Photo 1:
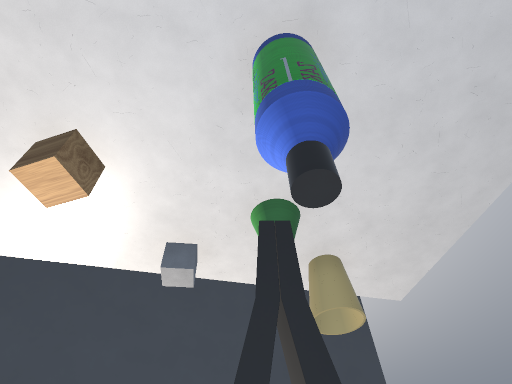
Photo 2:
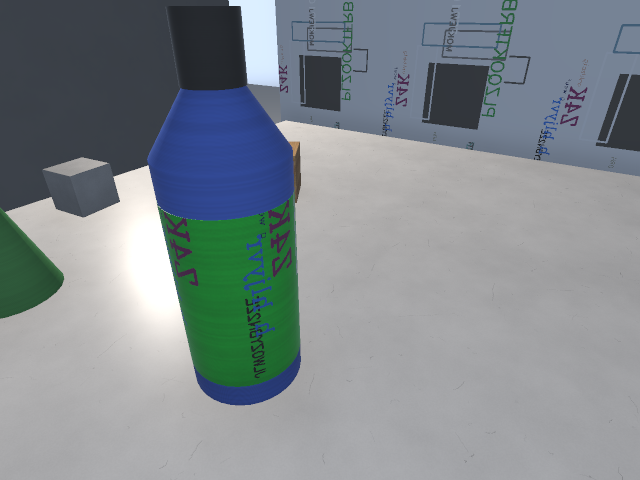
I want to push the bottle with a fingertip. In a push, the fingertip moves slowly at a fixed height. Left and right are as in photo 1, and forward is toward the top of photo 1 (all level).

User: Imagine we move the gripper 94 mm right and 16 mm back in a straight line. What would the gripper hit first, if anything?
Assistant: Nothing
